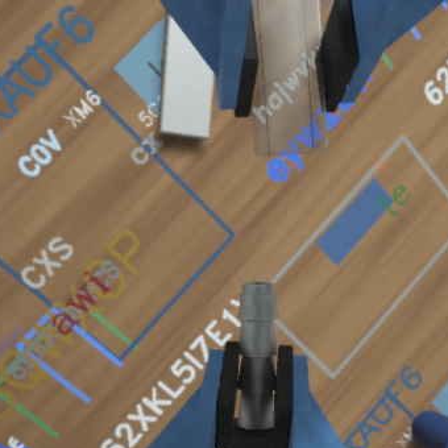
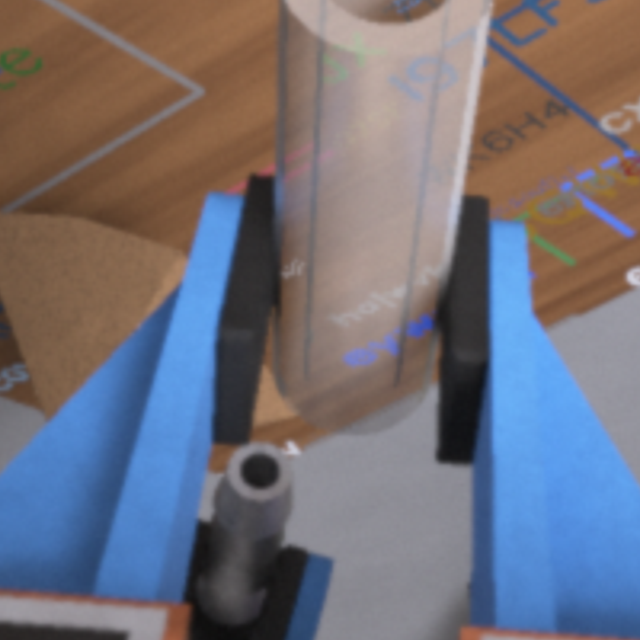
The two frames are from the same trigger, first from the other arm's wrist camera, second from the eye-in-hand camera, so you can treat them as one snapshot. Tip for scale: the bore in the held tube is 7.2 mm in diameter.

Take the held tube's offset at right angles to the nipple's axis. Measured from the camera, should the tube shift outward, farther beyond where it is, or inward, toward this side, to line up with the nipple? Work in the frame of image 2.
Outward
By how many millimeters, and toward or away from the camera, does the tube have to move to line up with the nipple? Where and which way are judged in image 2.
1 mm away from the camera.
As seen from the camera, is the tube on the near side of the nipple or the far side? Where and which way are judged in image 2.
near
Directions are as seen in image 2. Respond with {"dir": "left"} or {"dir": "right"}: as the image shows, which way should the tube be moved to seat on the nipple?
{"dir": "left"}
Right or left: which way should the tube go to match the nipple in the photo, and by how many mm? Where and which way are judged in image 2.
Left, 5 mm
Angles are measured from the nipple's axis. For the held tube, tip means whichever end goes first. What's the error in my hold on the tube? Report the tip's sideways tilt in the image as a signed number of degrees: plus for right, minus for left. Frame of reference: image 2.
6°
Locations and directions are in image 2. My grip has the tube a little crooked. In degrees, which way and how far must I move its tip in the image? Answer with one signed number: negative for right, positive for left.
6°
